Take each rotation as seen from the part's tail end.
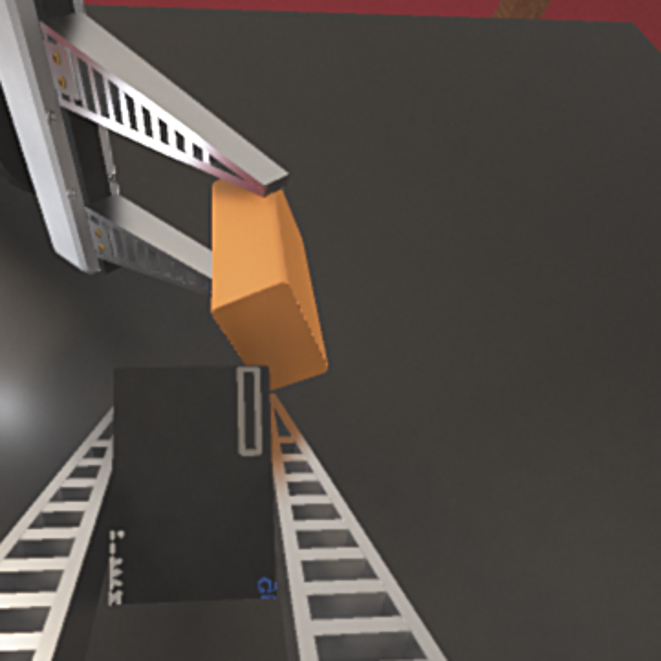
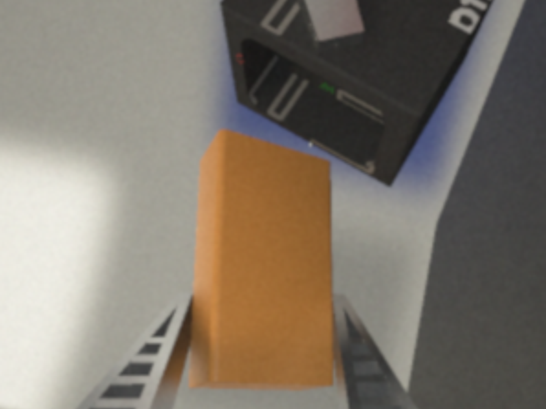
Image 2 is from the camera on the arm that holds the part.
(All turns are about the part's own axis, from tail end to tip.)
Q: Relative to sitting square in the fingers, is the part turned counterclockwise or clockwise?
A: Clockwise
